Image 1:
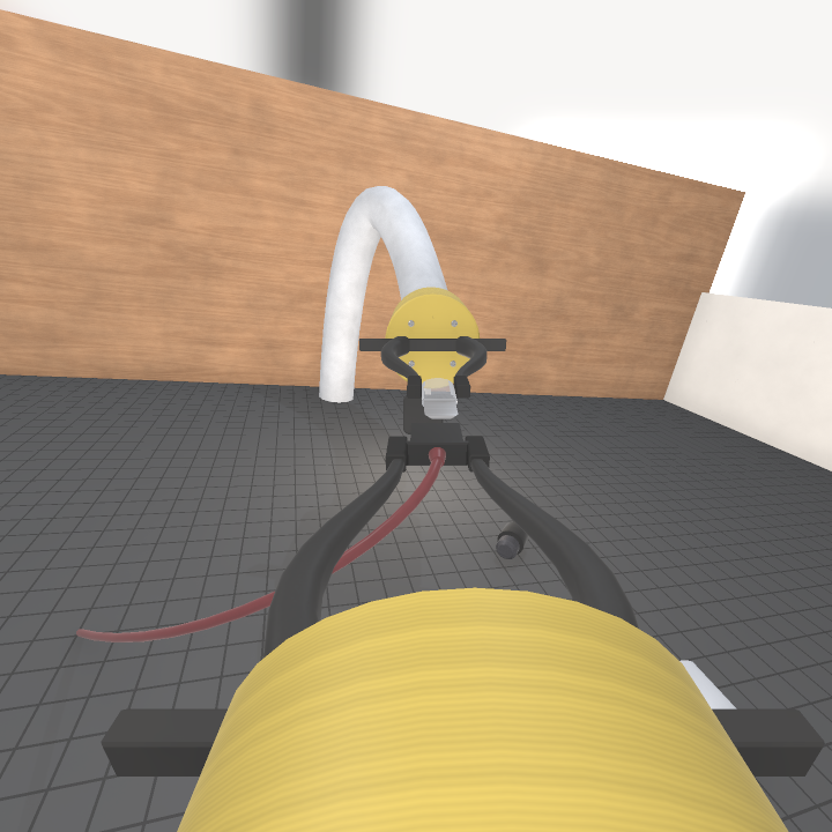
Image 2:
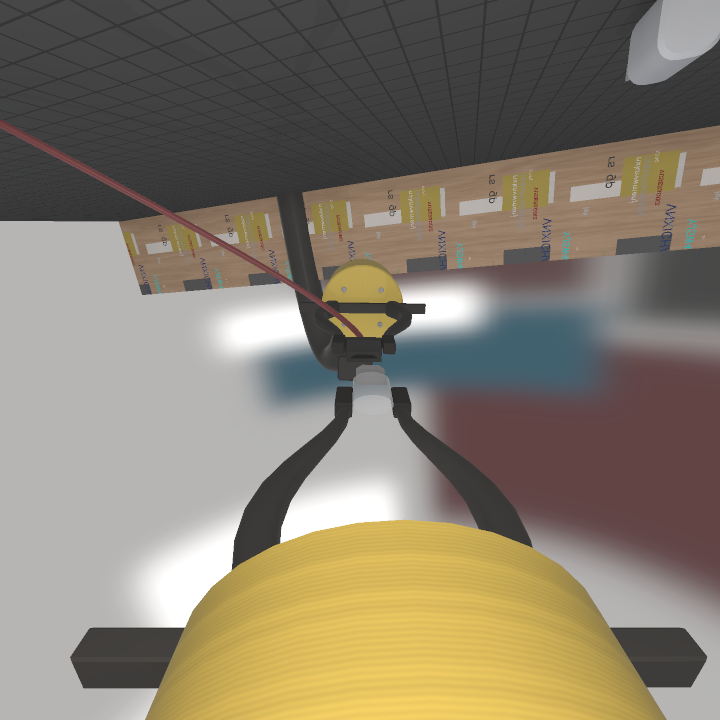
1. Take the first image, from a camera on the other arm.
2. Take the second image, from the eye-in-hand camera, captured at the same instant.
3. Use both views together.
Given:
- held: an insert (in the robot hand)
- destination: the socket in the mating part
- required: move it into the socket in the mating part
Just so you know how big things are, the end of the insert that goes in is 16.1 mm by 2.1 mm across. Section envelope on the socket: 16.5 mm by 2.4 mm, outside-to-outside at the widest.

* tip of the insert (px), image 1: (441, 417)
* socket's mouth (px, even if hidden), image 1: (435, 430)
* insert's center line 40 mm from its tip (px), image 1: (438, 390)
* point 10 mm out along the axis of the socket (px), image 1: (434, 421)
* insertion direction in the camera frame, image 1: [0.00, 0.40, -0.92]
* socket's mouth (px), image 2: (363, 356)
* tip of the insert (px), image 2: (370, 366)
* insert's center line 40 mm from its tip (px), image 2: (372, 397)
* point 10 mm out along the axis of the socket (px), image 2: (364, 362)
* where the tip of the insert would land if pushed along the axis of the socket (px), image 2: (369, 358)
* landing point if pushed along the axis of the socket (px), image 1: (442, 428)

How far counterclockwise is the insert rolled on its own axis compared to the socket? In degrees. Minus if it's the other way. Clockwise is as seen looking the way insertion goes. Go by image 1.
0

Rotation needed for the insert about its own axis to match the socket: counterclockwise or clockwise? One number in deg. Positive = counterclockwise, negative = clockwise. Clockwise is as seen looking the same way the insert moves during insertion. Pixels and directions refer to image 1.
0

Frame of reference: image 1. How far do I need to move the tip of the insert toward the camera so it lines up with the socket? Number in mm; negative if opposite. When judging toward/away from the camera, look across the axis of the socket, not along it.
-0.7

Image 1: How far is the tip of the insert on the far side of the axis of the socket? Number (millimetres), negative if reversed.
-0.7
